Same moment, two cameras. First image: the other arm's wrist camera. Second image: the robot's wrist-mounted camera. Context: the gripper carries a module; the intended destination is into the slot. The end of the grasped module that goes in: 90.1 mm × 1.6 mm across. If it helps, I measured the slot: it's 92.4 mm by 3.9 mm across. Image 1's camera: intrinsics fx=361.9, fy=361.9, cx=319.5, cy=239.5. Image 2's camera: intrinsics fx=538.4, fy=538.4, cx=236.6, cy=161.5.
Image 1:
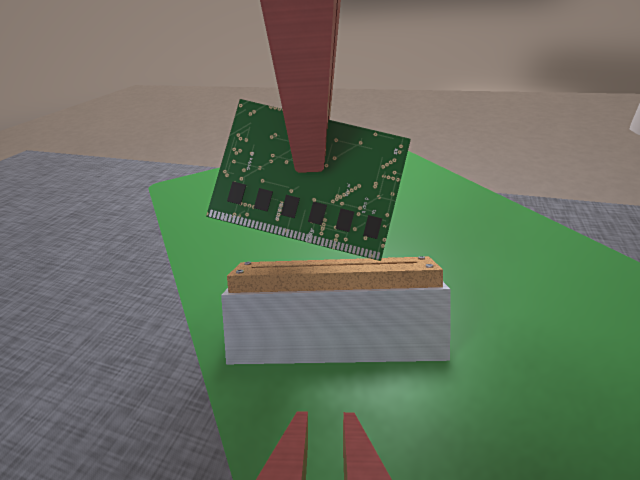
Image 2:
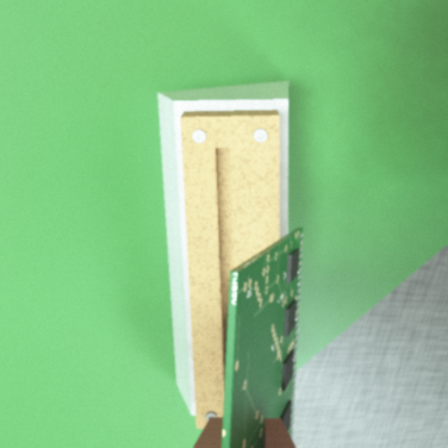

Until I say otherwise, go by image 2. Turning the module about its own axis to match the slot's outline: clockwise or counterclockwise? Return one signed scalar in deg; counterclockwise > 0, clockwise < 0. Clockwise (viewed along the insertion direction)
1
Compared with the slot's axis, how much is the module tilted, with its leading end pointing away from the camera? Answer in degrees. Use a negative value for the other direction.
17
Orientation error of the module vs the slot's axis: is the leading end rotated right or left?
right
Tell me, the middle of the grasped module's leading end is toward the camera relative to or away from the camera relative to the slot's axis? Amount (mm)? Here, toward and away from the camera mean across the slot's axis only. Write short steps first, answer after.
Image 2: leading end at (293, 379), slot at (226, 287)
Image 1: leading end at (292, 238), slot at (333, 264)
Let g be the gap along the axis, d the offset away from image 2's camera, and s the offset to the right in image 2
s ≈ 19.9 mm
In image 2 it looks 24.5 mm out along the axis: 0.51 g + 0.86 d - 0.1 s = 24.5
In image 1 it looks 13.5 mm out along the axis: 0.97 g - 0.25 s = 13.5
Solving: g = 19.0 mm, d = 19.5 mm
Answer: away, 19.5 mm
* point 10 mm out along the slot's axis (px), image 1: (332, 247)
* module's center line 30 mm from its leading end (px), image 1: (307, 181)
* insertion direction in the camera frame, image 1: [0.04, 0.98, 0.18]
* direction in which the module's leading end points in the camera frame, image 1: [-0.25, 0.96, -0.08]
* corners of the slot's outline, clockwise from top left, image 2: (215, 148), (228, 148), (235, 406), (224, 406)
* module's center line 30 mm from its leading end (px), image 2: (267, 428)
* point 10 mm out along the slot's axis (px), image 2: (224, 305)
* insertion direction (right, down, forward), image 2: [0.03, -0.29, 0.96]
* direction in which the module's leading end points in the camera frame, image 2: [0.30, -0.01, 0.95]
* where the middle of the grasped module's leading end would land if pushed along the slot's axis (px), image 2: (288, 340)
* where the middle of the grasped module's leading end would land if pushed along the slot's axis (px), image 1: (294, 275)
